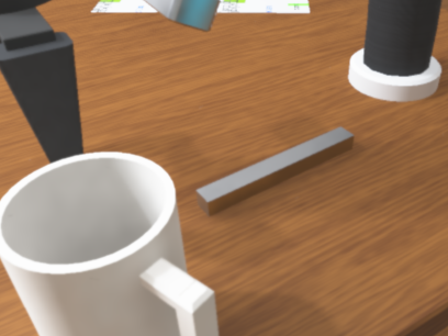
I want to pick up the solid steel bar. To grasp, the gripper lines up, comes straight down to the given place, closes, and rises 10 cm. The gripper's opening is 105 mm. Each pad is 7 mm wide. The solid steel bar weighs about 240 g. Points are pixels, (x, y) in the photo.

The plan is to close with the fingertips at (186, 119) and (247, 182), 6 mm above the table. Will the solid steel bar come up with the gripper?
No.
